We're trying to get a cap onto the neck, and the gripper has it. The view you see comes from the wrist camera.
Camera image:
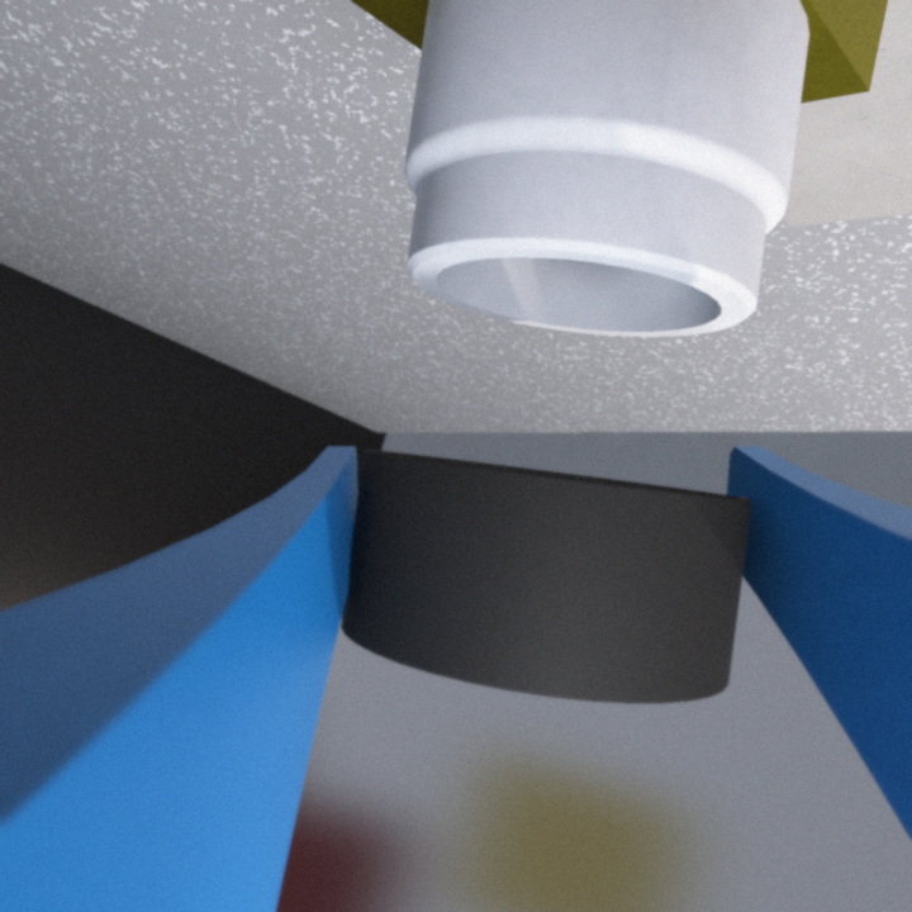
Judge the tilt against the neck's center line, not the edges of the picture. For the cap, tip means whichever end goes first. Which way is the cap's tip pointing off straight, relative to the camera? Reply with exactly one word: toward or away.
toward
